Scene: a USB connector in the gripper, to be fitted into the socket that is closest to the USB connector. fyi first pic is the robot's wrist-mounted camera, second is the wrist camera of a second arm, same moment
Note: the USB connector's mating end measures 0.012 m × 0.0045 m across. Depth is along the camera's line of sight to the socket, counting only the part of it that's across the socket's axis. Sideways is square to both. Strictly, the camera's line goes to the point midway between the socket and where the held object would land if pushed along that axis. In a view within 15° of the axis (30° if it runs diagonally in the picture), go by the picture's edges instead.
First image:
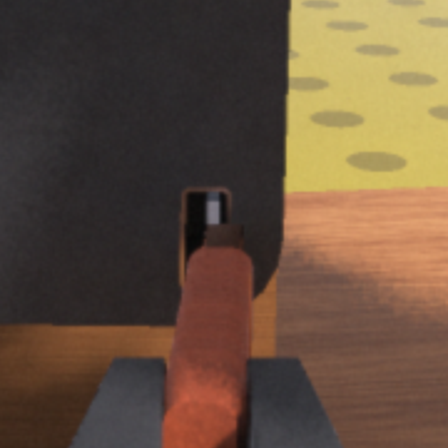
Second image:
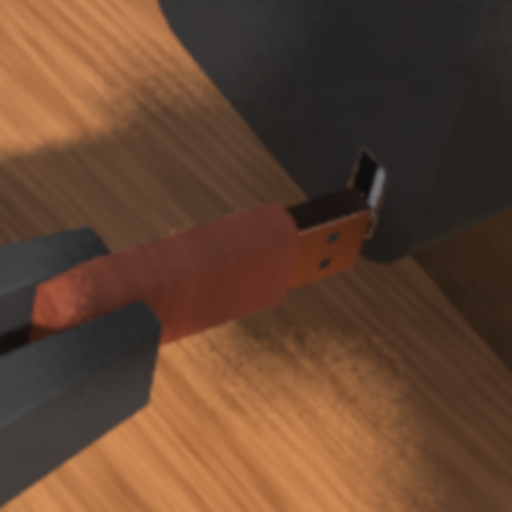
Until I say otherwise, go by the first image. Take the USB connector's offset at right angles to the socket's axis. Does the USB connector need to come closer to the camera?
Yes.

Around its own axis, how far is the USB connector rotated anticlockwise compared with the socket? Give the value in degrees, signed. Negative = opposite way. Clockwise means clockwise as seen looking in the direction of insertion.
1

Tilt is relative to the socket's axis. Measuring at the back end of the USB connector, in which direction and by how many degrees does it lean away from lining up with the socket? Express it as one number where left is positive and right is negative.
+4°

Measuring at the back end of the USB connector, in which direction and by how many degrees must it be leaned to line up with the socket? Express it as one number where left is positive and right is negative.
-4°

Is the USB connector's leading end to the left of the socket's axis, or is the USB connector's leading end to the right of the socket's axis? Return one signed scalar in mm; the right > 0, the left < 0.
2.3

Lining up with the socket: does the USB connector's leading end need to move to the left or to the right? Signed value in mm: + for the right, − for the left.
-2.3

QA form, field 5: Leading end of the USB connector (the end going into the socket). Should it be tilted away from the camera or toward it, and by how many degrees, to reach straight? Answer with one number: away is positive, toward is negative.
-2°
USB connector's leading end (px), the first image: (225, 269)
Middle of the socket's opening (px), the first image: (205, 239)
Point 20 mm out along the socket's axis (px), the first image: (205, 314)
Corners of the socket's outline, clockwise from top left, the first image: (185, 191), (228, 191), (226, 287), (184, 287)
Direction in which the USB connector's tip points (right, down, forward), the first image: [0.06, -0.19, 0.98]
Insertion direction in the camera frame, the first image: [0.00, -0.23, 0.97]
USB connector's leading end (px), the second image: (355, 226)
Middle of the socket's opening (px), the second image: (365, 192)
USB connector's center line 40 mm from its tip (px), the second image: (88, 317)
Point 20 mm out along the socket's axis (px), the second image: (242, 246)
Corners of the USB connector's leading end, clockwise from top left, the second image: (355, 183), (375, 208), (354, 267), (336, 242)
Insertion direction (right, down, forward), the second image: [0.87, -0.28, 0.41]
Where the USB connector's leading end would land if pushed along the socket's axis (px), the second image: (372, 218)
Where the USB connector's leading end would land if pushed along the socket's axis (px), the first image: (225, 259)
